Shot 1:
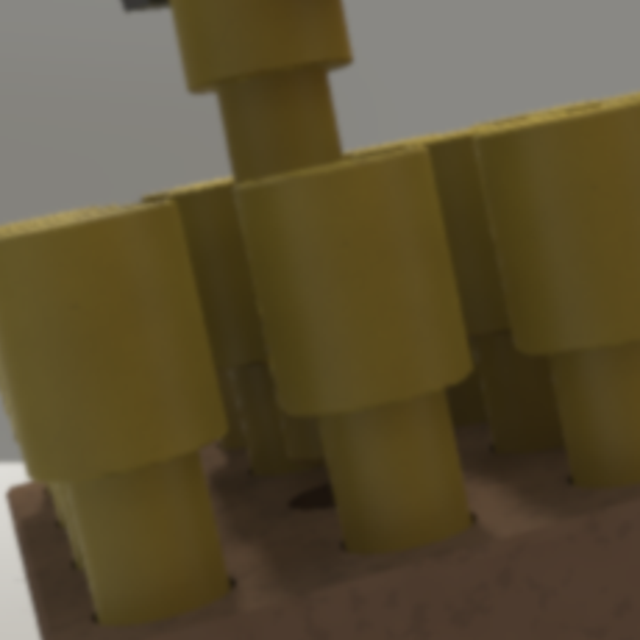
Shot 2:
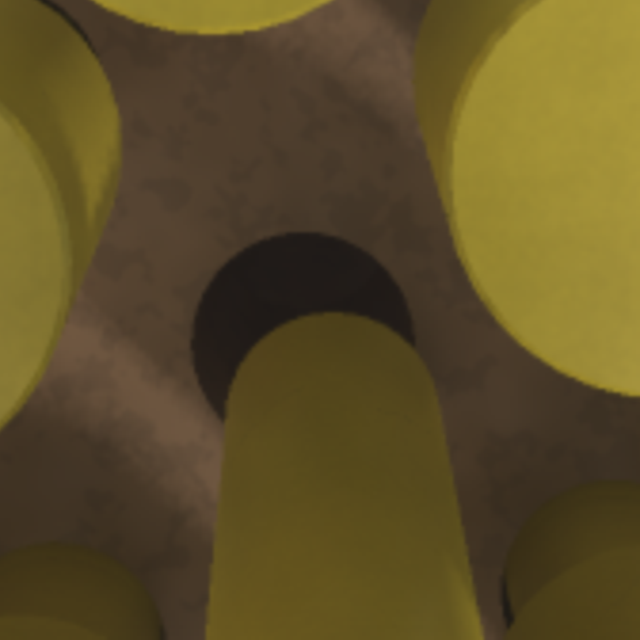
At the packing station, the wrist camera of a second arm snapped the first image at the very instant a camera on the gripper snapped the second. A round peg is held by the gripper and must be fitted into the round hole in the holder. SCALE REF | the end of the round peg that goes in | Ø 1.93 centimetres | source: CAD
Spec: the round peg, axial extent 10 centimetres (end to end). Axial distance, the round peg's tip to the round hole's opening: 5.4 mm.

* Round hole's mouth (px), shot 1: (347,491)
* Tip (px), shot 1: (343,454)
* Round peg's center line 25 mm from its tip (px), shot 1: (316,314)
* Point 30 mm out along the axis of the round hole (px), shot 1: (310,321)
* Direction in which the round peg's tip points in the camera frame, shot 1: [0.18, 0.98, 0.11]
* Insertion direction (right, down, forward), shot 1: [0.20, 0.97, 0.15]
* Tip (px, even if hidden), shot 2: (332,410)
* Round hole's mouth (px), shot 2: (302,343)
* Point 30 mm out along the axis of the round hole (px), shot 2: (302,472)
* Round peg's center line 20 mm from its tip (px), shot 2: (337,513)
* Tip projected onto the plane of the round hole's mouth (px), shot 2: (331,389)
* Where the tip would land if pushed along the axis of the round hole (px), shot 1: (350,484)
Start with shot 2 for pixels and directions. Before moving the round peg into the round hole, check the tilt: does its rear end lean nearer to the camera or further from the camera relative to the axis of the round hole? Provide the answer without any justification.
Further
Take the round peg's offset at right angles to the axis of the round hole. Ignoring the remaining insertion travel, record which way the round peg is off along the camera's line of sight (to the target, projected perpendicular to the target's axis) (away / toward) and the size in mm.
Away, 4.4 mm
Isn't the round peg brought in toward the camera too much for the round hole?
No
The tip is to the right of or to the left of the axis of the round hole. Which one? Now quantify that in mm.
2.6 mm right
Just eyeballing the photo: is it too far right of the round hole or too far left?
It's too far right.
